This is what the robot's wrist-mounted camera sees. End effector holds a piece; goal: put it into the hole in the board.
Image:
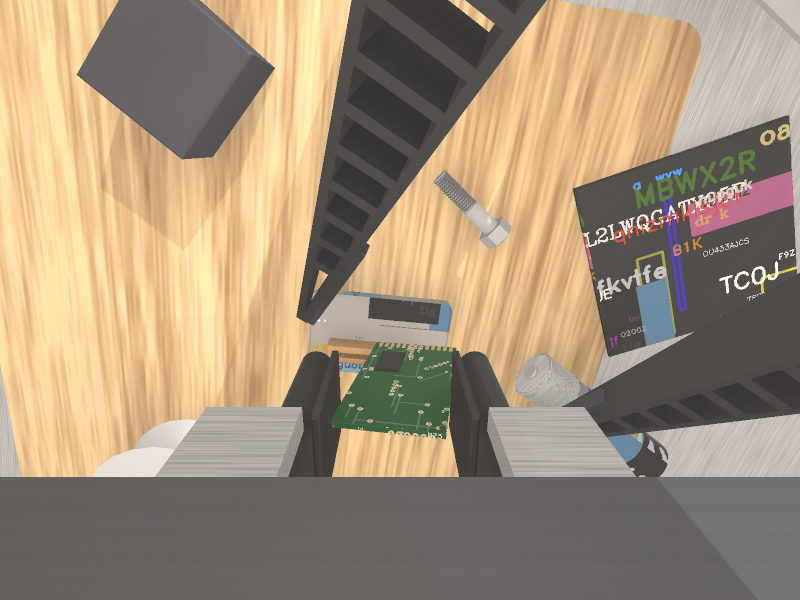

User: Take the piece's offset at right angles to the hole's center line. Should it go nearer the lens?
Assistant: No
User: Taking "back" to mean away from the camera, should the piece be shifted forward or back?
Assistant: back
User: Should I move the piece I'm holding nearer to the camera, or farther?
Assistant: I should move it farther.
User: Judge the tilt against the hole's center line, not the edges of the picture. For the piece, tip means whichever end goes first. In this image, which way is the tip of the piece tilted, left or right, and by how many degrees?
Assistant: Right, 10 degrees
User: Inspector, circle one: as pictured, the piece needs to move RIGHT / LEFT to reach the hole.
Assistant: Left
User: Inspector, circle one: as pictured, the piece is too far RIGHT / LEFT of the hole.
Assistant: Right
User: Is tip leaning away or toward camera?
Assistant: away
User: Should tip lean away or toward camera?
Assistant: toward
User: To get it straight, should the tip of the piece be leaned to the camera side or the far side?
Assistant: Lean it 4° to the camera side.
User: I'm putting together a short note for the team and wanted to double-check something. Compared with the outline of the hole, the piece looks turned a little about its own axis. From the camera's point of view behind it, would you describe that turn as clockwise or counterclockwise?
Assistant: Counterclockwise
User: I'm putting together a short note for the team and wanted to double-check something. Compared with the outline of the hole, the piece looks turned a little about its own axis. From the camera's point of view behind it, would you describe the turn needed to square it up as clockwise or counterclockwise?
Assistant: Clockwise
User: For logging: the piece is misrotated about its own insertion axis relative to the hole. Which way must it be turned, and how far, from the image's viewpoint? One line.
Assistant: clockwise 6 degrees
